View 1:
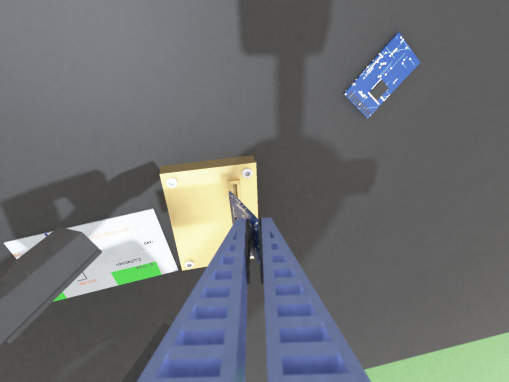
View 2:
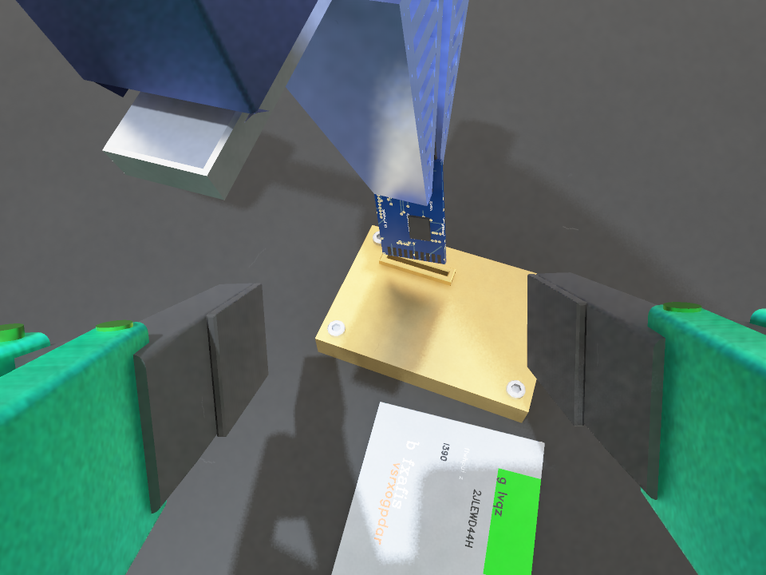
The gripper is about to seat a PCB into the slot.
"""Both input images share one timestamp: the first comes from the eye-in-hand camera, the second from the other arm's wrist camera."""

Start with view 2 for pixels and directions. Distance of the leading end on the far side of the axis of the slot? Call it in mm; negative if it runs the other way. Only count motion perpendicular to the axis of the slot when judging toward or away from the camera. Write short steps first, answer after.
View 2: leading end at (414, 258), slot at (417, 264)
View 1: leading end at (231, 210), slot at (236, 201)
Let g be the gap along the axis, d the offset away from view 2's camera, and s the offset to the right in view 2
s ≈ -1.3 mm
In view 2 it looks 2.0 mm out along the axis: 0.58 g + 0.81 d = 2.0
In view 1 it looks -3.6 mm across the axis (right is positive): 0.99 d + 0.11 s = -3.6
Solving: g = 8.3 mm, d = -3.5 mm
So: -3.5
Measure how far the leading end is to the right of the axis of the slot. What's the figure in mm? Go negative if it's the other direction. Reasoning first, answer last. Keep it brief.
Leading end at (414, 258), slot at (417, 264)
Gap along the axis ≈ 8.3 mm
Pushed straight in, it lands at (413, 271)
Its miss has a component of 3.8 px to the left
Scale that way ≈ 2.79 px/mm
Offset = 3.8 / 2.79 = 1.4 mm
So: -1.4
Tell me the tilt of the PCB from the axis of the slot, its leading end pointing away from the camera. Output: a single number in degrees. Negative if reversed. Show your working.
If it were straight, the PCB would be seen about 36° from end-on
It's seen about 50° from end-on
Its back end leans 50 - 36 = 14° further from the camera, so its leading end points nearer to the camera
So: -14
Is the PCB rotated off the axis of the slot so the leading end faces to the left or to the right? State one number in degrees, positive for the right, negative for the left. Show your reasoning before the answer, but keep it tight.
Leading end at (414, 258)
20 mm back along its center line: (409, 210)
If it were straight, that would be at (416, 220)
The difference has a component of 7.9 px to the left
At about 3.15 px/mm, that's 7.9 / 3.15 = 2.5 mm
Its back end leans asin(2.5 / 20) = 7° that way, so its leading end points to the right
So: 7
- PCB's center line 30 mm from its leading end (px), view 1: (251, 233)
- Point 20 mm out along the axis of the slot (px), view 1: (241, 222)
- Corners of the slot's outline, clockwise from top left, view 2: (388, 253), (448, 271), (447, 275), (386, 257)
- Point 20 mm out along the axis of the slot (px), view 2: (420, 228)
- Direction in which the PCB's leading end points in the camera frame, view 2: [0.11, 0.73, 0.67]
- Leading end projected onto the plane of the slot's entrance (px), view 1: (230, 202)
